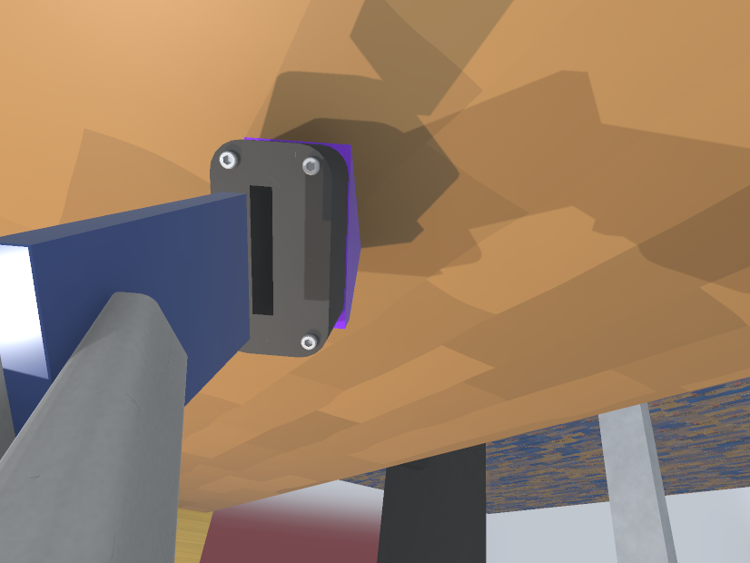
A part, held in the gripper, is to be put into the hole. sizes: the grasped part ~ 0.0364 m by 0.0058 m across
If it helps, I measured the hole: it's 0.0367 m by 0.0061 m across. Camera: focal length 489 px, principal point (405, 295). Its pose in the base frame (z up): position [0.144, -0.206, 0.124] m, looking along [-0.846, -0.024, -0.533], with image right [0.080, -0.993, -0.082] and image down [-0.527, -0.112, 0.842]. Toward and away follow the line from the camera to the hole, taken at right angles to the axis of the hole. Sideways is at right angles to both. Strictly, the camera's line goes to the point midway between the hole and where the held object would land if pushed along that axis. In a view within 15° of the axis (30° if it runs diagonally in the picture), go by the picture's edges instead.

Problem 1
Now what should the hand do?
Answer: It's lined up and straight, so slide it straight in.
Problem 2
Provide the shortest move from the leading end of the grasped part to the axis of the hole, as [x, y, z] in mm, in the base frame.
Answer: [0.0, -0.1, 0.0]
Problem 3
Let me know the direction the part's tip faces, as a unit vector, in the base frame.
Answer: [-0.66, -0.04, -0.75]
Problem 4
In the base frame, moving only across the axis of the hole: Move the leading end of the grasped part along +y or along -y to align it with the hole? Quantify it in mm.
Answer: 0 mm
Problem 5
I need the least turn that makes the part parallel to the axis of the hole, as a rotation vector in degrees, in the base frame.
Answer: [0, 0, 0]
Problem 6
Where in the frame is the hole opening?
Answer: (261, 252)
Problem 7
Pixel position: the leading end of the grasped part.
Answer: (236, 268)
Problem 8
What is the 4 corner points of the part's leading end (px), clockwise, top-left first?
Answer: (222, 191), (246, 193), (250, 338), (228, 336)
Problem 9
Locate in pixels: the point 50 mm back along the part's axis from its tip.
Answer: (106, 347)
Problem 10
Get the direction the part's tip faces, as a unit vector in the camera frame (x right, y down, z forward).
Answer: [0.05, -0.28, 0.96]
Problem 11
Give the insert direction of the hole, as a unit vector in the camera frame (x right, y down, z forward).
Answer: [0.05, -0.29, 0.96]
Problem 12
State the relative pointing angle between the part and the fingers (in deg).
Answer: 33.2 degrees
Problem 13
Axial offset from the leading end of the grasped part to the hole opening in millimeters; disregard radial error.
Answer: 18 mm
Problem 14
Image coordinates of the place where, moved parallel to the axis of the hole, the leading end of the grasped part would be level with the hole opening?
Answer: (261, 253)
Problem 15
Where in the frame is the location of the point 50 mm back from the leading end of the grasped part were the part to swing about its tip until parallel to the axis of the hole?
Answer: (107, 347)
